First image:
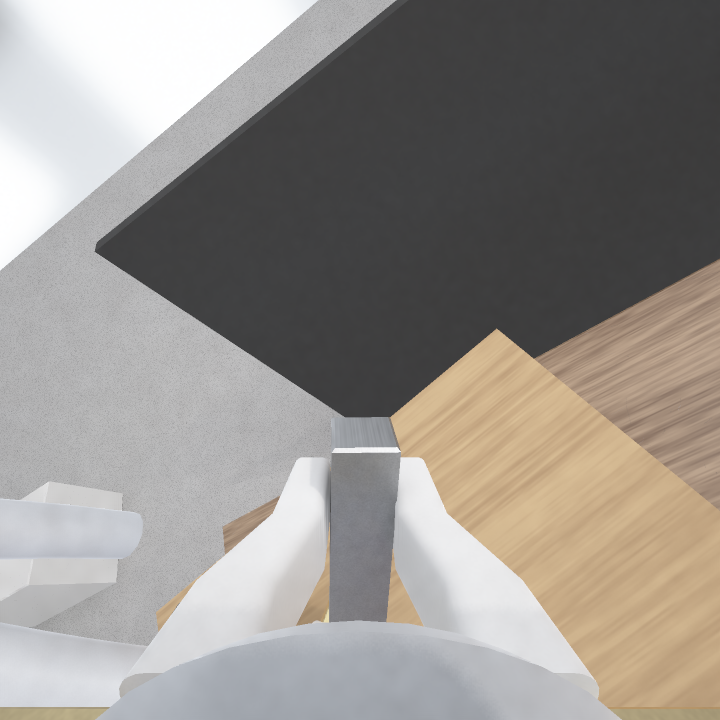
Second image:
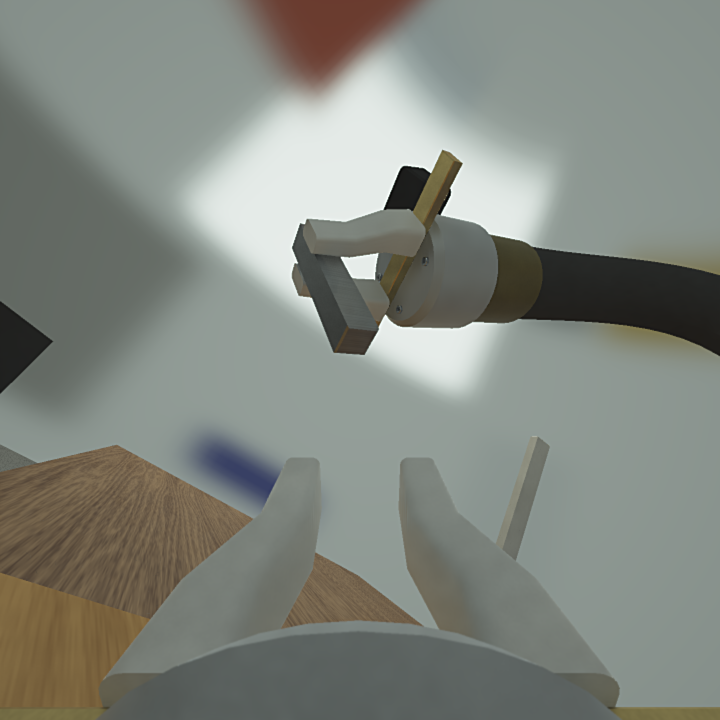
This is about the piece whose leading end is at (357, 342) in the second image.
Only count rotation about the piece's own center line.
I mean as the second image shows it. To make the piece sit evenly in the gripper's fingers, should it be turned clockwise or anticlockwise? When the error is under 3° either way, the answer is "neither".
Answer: Anticlockwise

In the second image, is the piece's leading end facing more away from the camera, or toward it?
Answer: Toward
